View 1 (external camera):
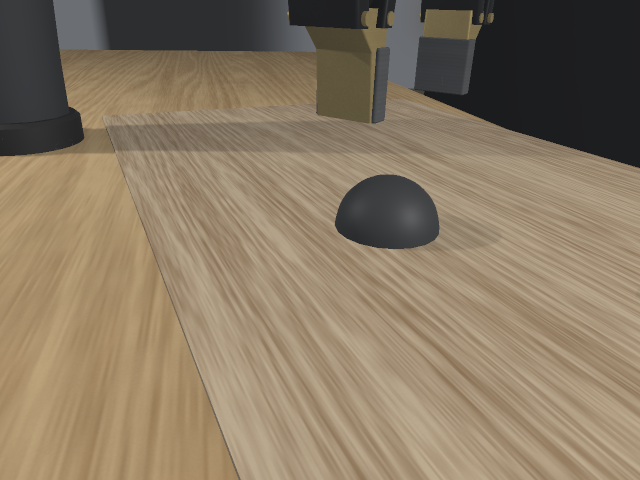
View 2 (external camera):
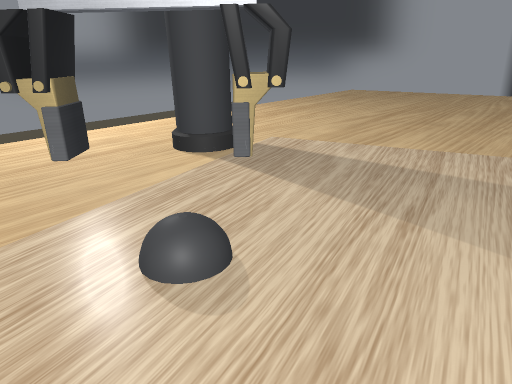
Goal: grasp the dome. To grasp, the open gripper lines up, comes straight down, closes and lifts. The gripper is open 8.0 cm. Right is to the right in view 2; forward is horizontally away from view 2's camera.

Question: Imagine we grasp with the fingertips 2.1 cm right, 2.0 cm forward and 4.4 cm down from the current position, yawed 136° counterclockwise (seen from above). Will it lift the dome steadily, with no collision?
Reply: No
